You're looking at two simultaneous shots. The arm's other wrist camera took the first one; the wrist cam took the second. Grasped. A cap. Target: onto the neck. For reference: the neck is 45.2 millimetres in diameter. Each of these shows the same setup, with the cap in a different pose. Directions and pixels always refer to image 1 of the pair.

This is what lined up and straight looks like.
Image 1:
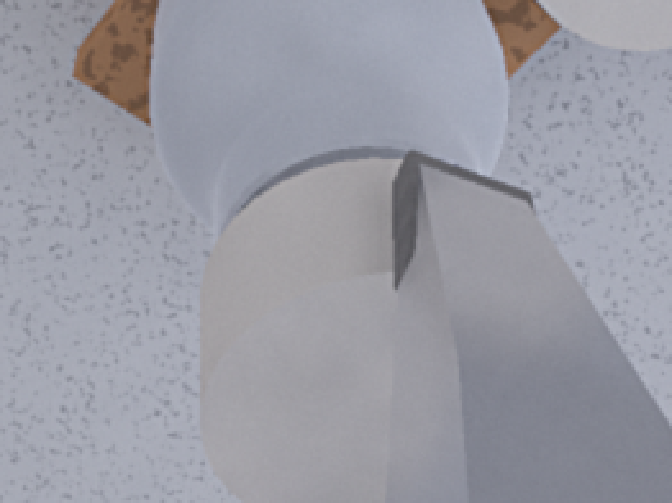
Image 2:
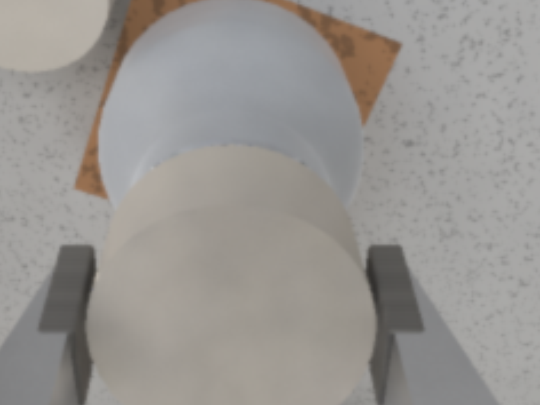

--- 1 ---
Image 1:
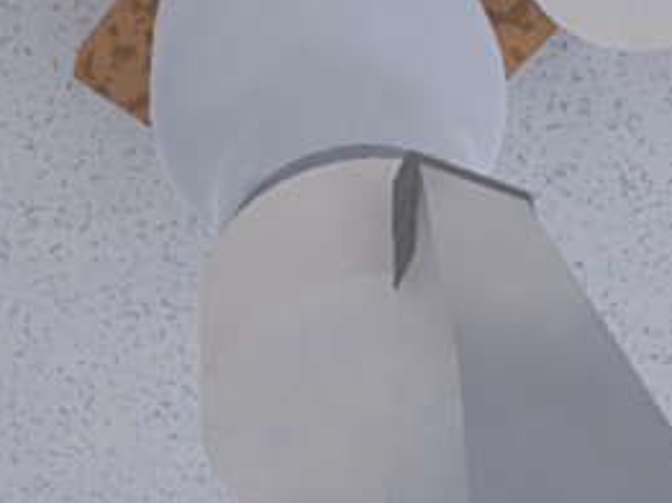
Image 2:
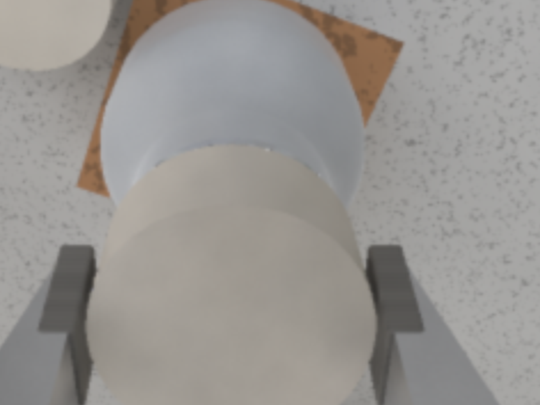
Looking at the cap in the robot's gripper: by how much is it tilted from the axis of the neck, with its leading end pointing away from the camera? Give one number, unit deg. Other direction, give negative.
0

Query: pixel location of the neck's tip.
[358, 263]

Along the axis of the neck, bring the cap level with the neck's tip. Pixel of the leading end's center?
[359, 263]
